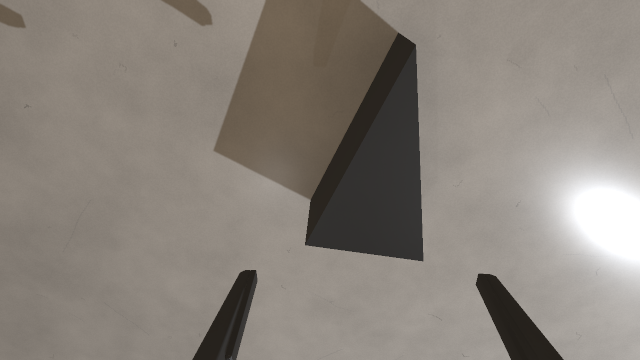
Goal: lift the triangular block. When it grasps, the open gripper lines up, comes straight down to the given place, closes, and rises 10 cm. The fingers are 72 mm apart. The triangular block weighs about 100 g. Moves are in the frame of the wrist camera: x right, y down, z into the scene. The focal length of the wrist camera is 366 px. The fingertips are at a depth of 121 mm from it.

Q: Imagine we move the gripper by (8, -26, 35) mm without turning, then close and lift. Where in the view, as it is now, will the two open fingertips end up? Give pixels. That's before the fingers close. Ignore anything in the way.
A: (290, 193) and (461, 194)

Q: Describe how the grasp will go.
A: The fingers miss it, and close on air.

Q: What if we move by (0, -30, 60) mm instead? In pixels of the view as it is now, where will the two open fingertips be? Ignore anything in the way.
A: (277, 182) and (423, 183)

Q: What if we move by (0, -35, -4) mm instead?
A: (256, 170) and (483, 171)
